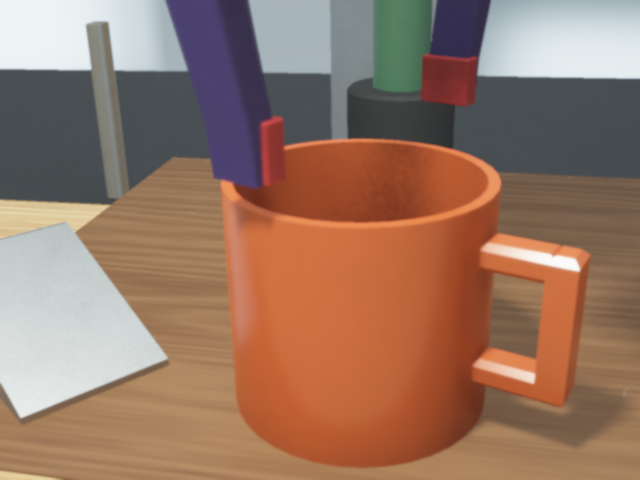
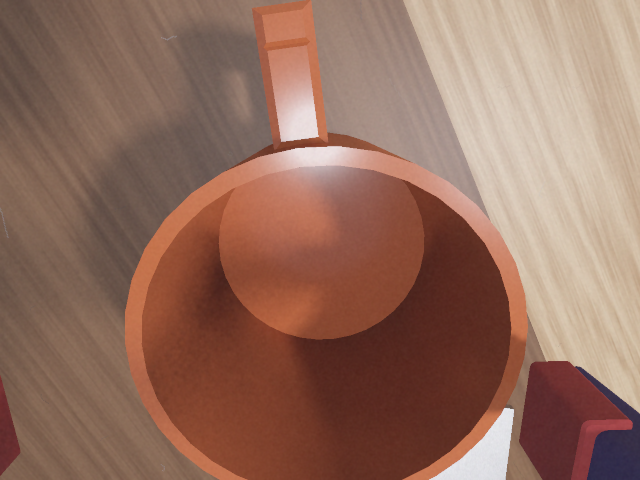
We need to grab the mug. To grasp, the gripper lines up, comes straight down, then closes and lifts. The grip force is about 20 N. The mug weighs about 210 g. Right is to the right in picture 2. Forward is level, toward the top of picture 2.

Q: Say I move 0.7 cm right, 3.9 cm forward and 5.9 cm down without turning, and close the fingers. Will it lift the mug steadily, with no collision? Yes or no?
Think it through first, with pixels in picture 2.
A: Open fingertips: [142, 173] and [470, 168]
Their height above the table: 2.9 cm
Way in: clear.
The fingers overlap it by 4.9 cm from their tips.
Width at the pads: 6.8 cm
Once gripped, the pads press on it about 30° from head-on.
Weight: about 210 g
Center of mass: [320, 257], 2.8 cm horizontally from the middle of where it's gripped
The pads can hold that.
Answer: Yes

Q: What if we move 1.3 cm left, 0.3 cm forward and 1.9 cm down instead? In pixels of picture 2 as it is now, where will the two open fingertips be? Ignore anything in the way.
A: [10, 348] and [432, 340]

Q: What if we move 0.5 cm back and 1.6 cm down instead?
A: [63, 385] and [488, 378]
